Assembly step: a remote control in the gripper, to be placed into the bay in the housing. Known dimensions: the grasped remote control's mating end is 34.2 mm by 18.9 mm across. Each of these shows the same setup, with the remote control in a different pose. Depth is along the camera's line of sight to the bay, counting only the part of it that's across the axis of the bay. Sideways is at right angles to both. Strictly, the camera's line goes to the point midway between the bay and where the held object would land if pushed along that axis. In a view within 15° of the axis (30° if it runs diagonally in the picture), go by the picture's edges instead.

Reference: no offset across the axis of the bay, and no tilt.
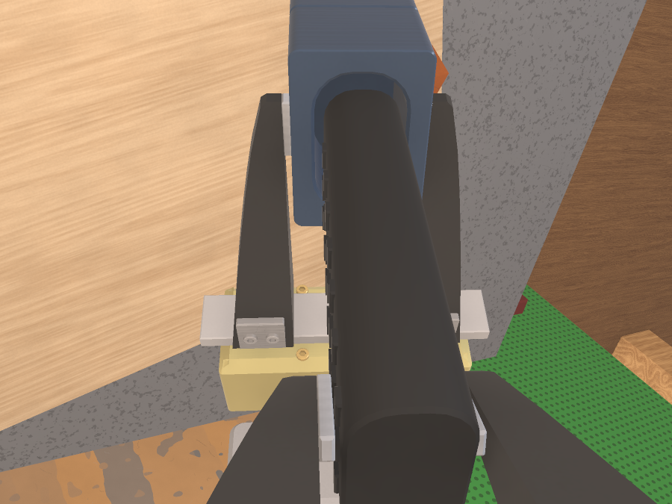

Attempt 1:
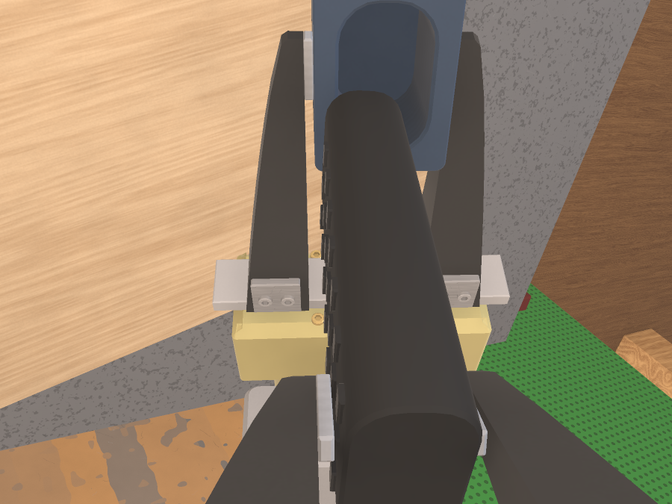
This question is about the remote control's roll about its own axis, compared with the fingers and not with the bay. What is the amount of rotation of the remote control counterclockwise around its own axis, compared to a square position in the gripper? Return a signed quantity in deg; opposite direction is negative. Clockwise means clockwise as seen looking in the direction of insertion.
-3
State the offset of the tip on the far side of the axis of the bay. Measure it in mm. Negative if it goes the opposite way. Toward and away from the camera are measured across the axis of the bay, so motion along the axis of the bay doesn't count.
+14
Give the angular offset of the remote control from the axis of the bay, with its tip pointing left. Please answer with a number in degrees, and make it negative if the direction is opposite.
0
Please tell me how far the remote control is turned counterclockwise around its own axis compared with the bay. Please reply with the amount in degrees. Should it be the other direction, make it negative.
-3
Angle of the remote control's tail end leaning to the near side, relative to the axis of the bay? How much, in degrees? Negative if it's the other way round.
0
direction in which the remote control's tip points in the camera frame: [-0.07, -0.63, 0.77]

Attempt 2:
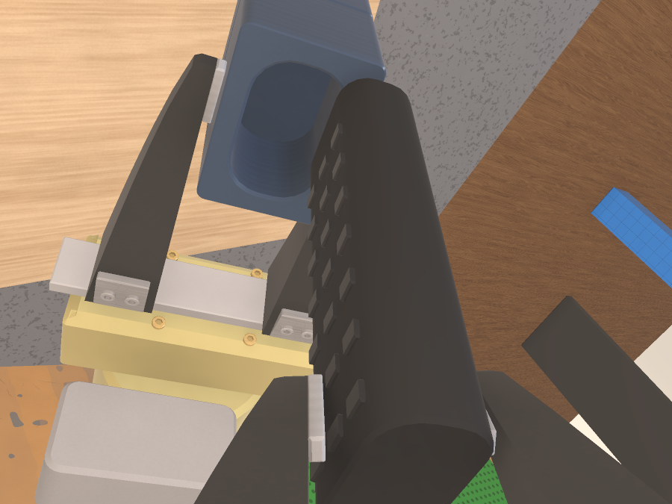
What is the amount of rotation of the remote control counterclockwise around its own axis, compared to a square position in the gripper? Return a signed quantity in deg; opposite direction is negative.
-19
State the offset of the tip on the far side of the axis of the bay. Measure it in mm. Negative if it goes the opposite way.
+2
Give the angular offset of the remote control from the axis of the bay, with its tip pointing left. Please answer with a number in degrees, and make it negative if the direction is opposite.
-1
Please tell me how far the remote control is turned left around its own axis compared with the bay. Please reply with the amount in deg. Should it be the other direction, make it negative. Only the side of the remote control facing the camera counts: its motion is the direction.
0
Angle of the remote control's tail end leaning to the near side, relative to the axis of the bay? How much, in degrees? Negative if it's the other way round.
+1
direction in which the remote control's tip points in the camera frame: [-0.06, -0.67, 0.74]

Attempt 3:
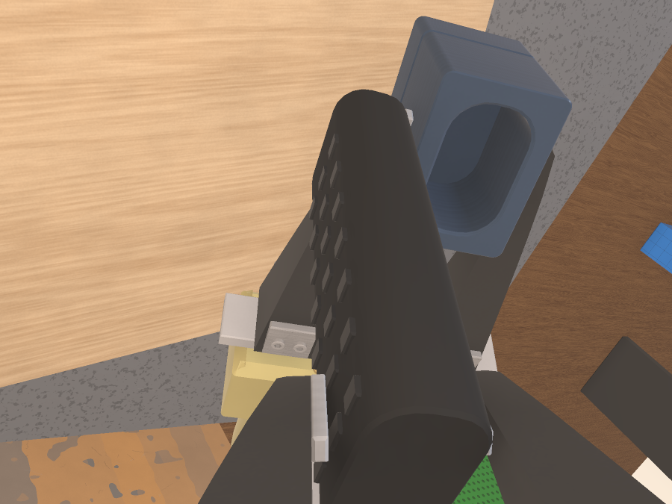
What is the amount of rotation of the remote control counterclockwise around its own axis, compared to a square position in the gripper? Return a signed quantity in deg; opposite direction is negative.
-16
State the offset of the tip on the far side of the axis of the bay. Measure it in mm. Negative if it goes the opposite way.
-19
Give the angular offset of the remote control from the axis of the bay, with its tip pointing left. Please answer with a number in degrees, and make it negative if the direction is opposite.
-2
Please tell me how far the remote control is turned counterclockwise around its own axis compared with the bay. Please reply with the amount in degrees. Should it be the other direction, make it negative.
-2
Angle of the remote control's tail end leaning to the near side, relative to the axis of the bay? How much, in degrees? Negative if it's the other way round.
-2
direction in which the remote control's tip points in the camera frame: [-0.07, -0.63, 0.77]

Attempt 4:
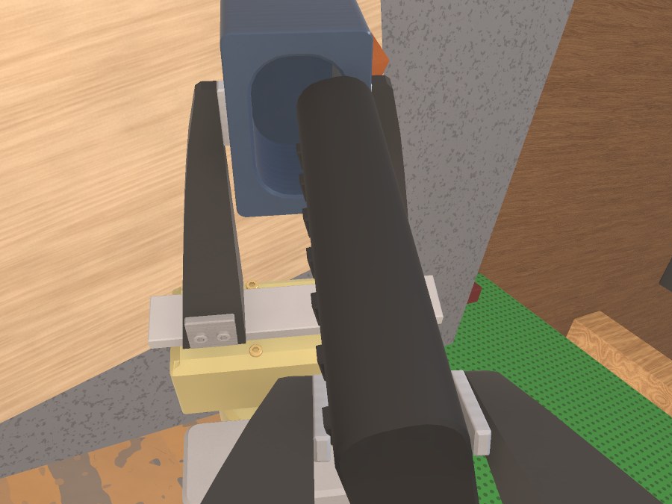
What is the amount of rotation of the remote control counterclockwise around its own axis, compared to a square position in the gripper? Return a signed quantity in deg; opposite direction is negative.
+13
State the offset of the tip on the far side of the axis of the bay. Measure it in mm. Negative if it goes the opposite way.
+3
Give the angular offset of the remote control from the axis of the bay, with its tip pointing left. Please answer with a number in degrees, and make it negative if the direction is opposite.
-2
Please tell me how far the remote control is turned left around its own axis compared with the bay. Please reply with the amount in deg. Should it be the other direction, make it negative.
+13
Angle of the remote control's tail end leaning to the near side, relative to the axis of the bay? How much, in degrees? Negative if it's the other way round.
-3
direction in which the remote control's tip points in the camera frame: [-0.12, -0.67, 0.73]

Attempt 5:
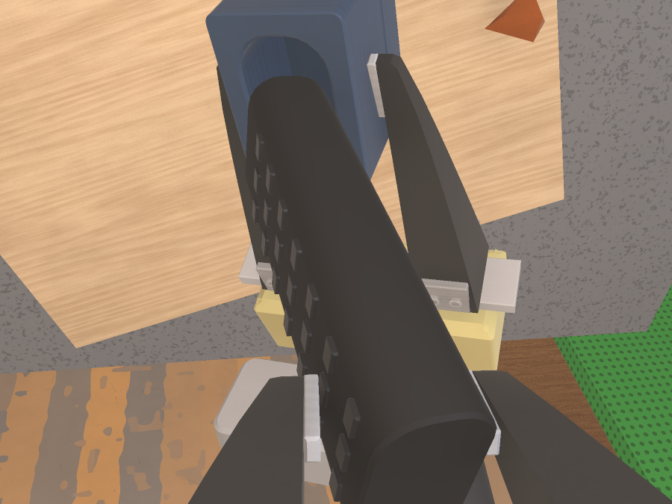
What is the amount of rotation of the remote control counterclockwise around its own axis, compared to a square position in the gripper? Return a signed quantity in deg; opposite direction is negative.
-7
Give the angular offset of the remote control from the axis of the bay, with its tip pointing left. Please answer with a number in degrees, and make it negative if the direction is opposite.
+26
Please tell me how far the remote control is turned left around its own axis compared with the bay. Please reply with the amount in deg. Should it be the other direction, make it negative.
-17
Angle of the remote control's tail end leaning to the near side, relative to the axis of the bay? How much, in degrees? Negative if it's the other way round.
+19
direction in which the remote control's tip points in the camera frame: [-0.28, -0.66, 0.70]

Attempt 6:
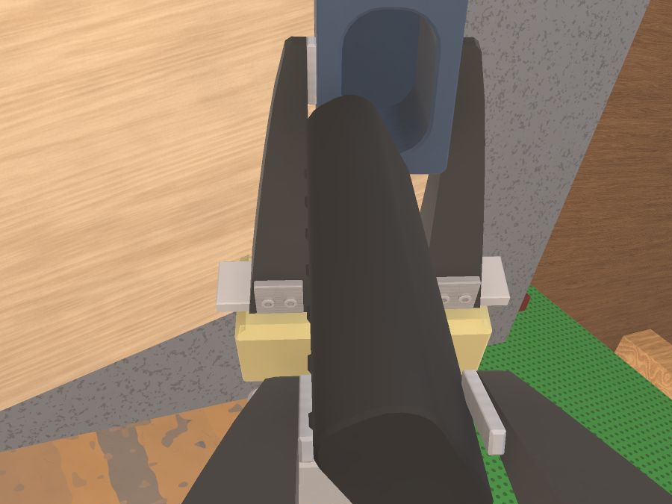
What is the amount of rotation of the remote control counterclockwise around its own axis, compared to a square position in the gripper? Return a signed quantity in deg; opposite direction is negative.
+28
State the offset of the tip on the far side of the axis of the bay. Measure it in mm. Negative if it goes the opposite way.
+13
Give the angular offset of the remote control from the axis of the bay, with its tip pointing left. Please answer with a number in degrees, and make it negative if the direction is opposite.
0
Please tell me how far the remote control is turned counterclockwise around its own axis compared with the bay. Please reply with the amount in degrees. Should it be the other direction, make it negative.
+28
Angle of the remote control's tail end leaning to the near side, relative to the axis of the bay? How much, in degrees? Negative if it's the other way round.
+1
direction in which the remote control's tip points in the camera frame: [-0.07, -0.62, 0.78]

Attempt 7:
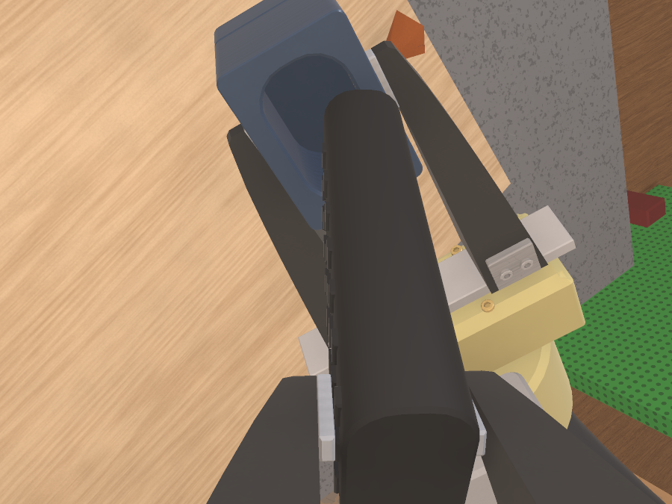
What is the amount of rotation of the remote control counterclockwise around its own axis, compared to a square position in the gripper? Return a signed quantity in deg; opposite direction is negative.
0
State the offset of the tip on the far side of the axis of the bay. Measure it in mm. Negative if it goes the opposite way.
+6
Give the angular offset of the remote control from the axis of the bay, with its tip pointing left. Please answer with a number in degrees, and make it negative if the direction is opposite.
-8
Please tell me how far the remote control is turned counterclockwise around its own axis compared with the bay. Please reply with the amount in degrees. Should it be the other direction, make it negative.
-28
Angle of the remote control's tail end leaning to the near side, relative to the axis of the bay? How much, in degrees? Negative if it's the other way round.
-2
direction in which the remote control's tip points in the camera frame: [-0.07, -0.63, 0.77]
